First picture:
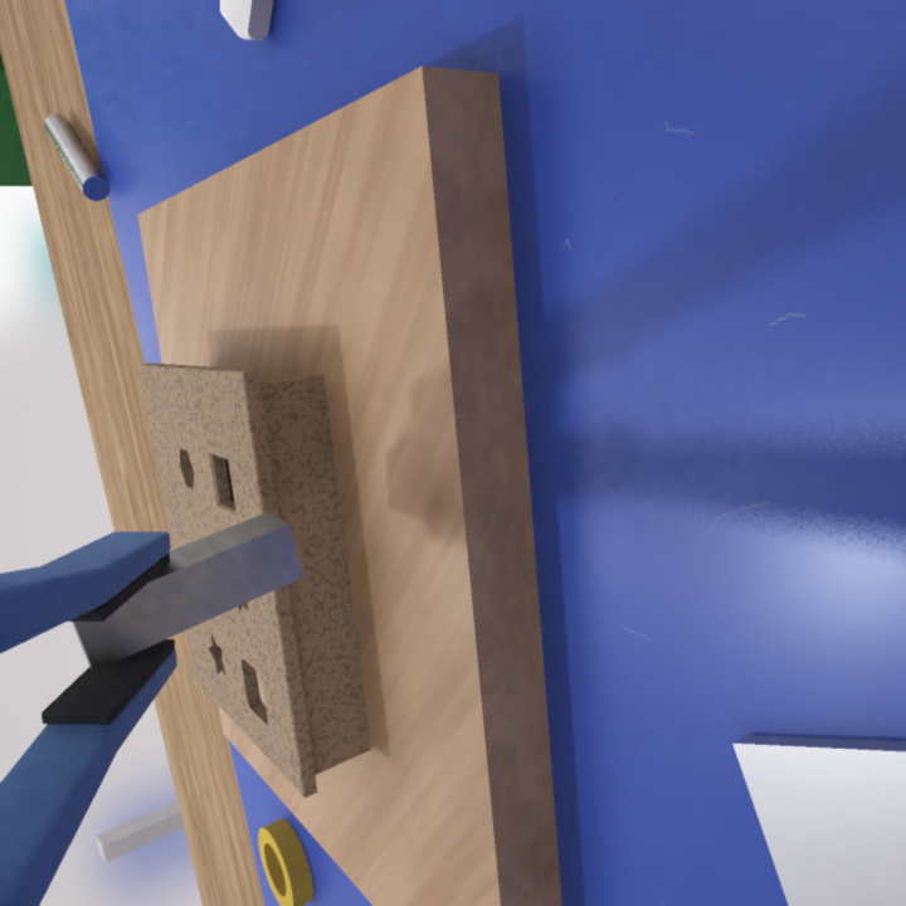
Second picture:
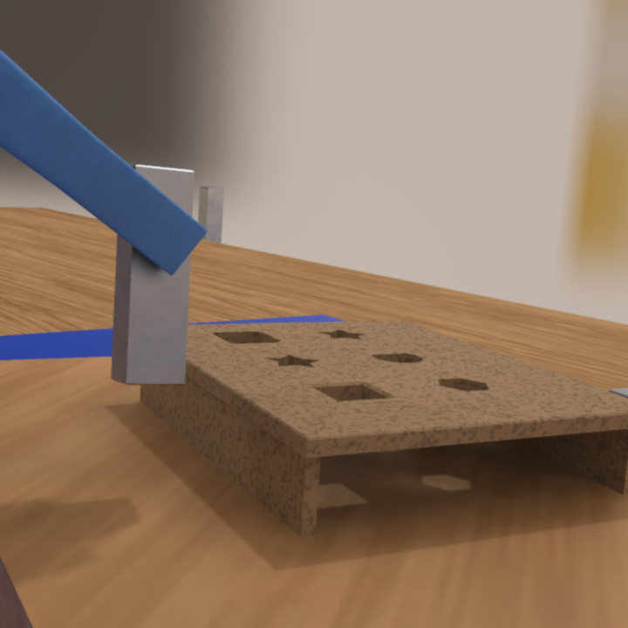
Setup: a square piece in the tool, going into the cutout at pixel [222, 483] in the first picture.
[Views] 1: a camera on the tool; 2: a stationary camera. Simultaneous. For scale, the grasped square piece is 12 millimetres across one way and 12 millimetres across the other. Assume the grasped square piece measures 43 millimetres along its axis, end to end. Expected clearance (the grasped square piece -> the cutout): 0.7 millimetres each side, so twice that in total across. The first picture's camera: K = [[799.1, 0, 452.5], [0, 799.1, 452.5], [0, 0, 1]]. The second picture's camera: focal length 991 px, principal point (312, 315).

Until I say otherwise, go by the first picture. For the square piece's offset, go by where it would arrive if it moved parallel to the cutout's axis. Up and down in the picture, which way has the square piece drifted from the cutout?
Down
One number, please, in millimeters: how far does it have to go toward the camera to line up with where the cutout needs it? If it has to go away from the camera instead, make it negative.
-42 mm
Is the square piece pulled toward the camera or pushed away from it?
pulled
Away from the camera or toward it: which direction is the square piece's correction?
Away from the camera.
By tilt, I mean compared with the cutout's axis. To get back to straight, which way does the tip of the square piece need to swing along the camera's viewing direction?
Away from the camera
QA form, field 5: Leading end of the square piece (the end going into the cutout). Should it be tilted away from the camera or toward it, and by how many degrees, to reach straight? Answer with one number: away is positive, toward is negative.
5°
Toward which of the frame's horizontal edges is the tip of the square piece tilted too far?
Toward the top edge
